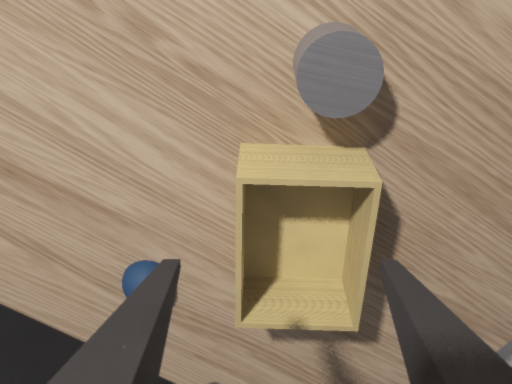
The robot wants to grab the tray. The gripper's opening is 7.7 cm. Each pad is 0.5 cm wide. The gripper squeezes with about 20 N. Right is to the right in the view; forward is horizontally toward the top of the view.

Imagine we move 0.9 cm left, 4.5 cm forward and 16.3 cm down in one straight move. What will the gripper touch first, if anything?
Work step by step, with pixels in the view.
Path of the gripper's tip: (279, 263) to (260, 59)
Height above the table: 16.2 cm to -0.1 cm
After 12.9 cm, a finger hits the steel cylinder at (329, 88).
Answer: The steel cylinder
